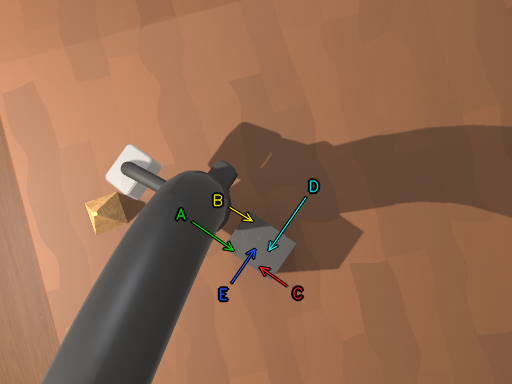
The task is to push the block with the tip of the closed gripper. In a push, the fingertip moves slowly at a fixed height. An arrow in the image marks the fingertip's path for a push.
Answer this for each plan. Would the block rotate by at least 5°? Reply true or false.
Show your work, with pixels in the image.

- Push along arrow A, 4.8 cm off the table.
Center of mass: [259, 243]
Path: [192, 222] to [232, 250]
Looking along the push, its line passes 2.1 cm right of the center of mass.
Pushing on the right turns it counterclockwise.
Answer: true
